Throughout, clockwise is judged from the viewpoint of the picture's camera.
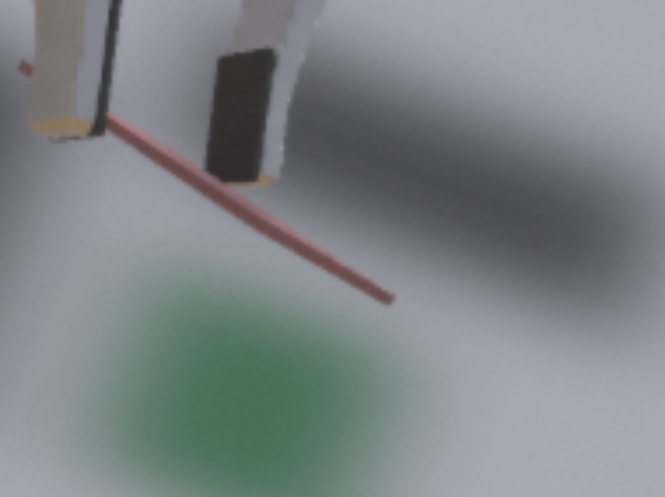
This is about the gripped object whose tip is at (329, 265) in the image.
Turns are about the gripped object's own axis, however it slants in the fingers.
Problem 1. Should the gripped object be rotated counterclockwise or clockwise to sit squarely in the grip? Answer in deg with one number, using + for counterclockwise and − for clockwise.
12
